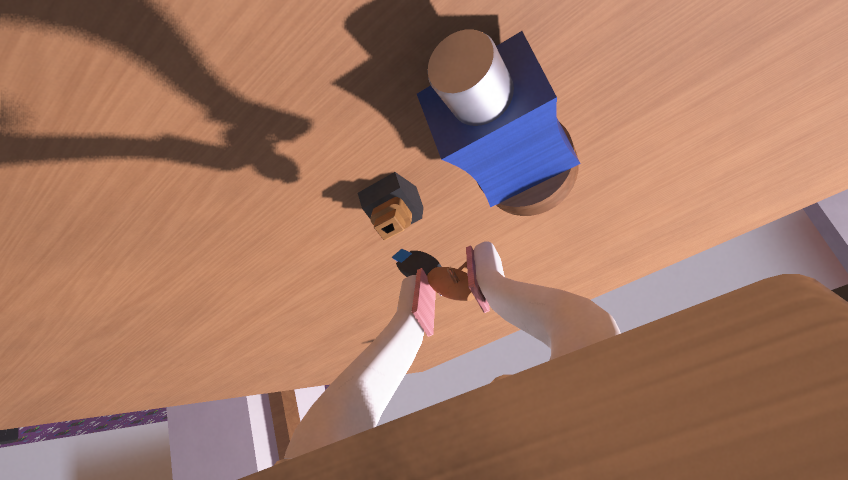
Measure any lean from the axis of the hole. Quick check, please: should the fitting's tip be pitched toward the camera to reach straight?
Yes

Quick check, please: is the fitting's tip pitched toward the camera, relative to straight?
No

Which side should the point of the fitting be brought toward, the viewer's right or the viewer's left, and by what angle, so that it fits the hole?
The viewer's right, 31°

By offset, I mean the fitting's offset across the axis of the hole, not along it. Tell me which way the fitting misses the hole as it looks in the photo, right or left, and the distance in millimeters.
Right, 5 millimeters

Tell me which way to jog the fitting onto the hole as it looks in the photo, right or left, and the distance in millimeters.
Left, 5 millimeters

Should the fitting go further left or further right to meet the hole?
left
